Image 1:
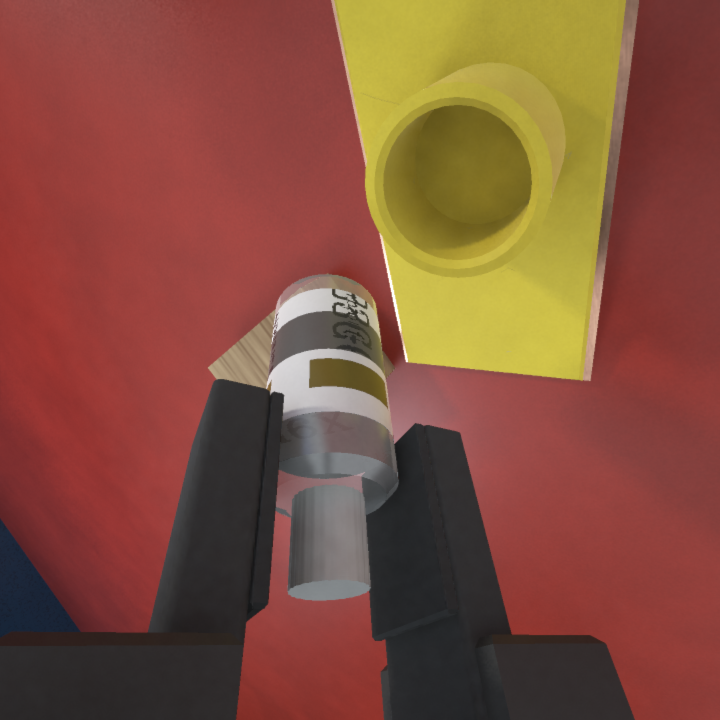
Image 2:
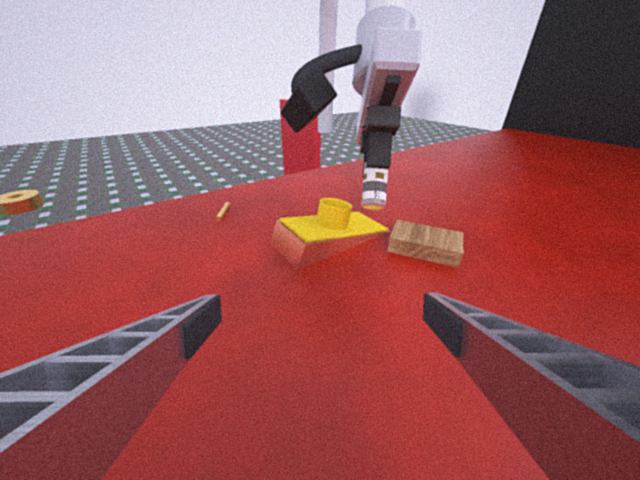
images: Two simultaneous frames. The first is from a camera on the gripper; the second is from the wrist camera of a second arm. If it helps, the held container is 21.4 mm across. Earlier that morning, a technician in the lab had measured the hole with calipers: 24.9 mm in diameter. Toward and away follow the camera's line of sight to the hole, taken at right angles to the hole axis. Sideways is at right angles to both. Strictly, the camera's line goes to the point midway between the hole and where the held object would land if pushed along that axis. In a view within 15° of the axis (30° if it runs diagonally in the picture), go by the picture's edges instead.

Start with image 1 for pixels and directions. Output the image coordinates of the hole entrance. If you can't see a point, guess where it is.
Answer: [449, 193]

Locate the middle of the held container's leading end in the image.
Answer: [326, 309]

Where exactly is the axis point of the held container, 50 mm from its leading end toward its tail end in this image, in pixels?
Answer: [329, 553]

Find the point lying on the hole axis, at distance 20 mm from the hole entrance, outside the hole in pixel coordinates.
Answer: [407, 245]

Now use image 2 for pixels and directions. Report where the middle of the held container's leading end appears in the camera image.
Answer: [373, 207]

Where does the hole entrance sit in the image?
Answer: [336, 203]

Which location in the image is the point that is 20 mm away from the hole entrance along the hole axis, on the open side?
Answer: [340, 182]

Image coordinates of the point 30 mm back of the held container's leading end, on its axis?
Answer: [375, 175]

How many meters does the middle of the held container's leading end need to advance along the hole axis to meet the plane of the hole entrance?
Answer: 0.0052 m

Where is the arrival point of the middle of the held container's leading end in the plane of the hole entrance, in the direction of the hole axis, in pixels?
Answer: [371, 213]

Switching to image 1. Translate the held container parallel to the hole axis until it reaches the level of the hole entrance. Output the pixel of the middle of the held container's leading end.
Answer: [337, 296]

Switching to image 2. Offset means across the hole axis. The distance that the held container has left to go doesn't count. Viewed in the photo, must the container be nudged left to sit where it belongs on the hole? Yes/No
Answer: Yes

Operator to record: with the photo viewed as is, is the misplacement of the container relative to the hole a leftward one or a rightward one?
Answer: Rightward

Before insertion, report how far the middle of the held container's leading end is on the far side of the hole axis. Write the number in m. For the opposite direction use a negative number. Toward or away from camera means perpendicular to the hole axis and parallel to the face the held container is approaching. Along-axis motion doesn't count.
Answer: -0.0049

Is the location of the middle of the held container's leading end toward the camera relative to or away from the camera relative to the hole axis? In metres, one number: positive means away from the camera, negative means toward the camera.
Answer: -0.0049

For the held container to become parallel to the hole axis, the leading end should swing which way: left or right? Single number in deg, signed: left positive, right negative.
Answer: 9

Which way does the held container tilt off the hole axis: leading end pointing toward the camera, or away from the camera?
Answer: toward

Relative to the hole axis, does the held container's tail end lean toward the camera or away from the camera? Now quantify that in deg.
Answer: away, 28°
